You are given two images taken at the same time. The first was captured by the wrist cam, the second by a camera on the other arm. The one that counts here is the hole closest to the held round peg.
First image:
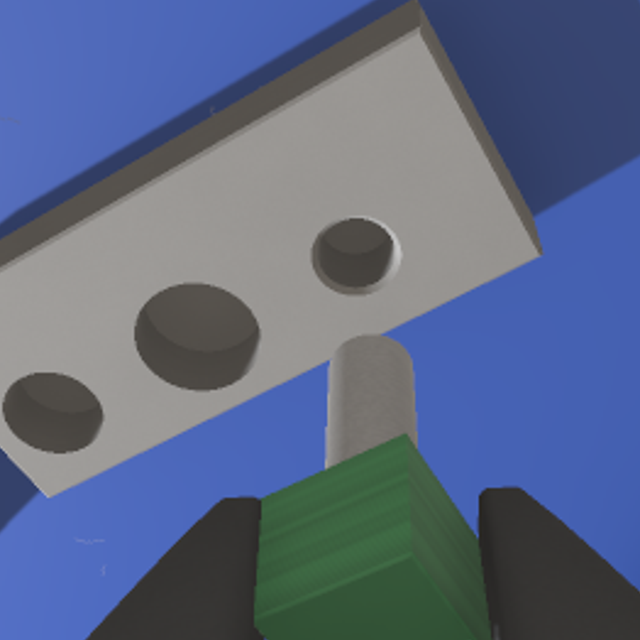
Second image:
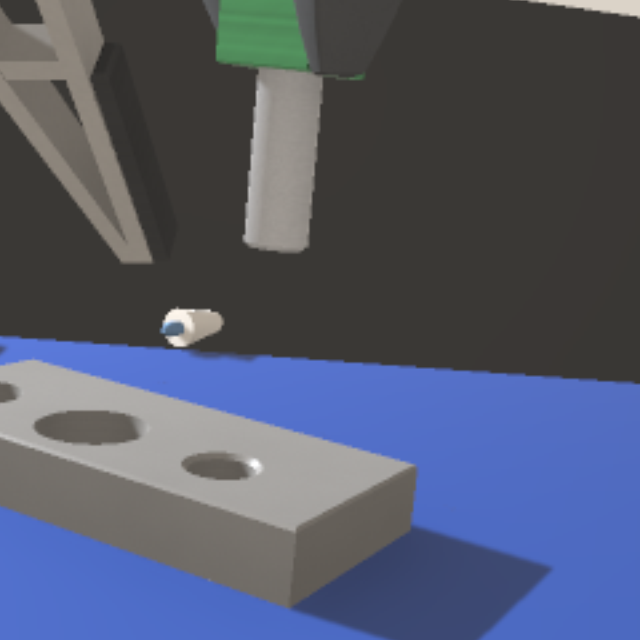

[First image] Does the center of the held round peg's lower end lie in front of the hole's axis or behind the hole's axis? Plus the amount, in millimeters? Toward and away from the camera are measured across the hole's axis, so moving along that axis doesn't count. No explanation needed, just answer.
in front, 7 mm

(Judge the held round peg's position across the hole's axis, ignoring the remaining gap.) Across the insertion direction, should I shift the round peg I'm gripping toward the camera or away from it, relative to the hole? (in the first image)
I should shift it away from the camera.

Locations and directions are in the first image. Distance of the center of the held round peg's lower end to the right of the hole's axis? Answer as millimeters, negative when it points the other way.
2

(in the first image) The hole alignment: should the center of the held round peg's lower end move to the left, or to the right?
left

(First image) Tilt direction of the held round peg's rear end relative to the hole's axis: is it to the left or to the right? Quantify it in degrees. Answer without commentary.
left, 1°
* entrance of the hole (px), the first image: [356, 256]
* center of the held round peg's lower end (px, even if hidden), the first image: [371, 366]
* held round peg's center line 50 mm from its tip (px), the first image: [373, 588]
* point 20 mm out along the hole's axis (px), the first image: [357, 310]
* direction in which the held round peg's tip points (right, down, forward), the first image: [0.01, -0.61, 0.79]
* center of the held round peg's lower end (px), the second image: [275, 247]
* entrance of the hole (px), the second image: [222, 465]
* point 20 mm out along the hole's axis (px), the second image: [230, 376]
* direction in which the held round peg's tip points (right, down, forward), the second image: [-0.11, 0.98, 0.15]
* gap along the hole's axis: 49 mm
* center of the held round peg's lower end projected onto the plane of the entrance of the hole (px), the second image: [254, 465]
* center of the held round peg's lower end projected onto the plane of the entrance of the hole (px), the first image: [364, 223]
